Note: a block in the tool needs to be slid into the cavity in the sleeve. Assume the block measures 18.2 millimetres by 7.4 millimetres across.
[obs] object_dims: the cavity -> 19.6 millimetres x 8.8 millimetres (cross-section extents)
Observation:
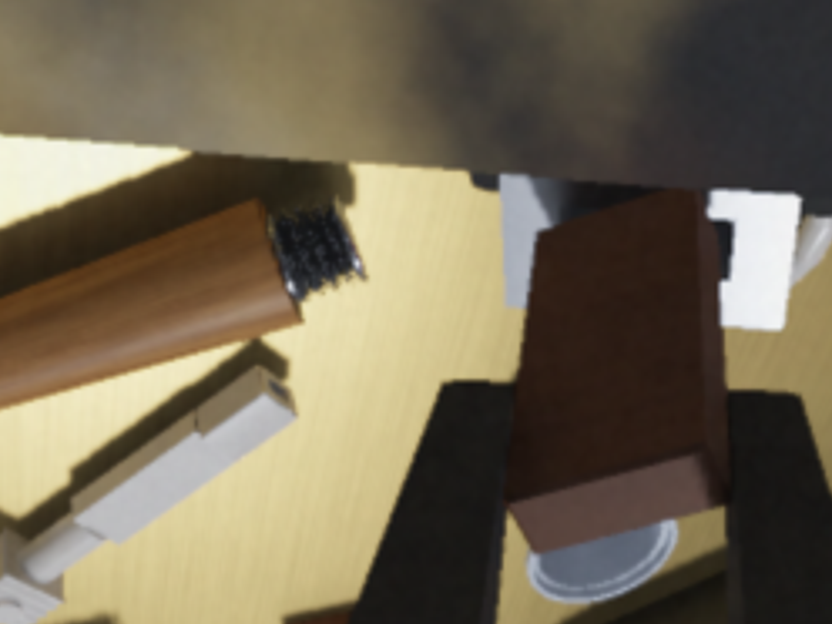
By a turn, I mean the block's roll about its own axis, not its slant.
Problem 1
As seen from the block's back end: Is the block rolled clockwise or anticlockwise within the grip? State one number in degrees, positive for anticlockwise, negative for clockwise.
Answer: +22
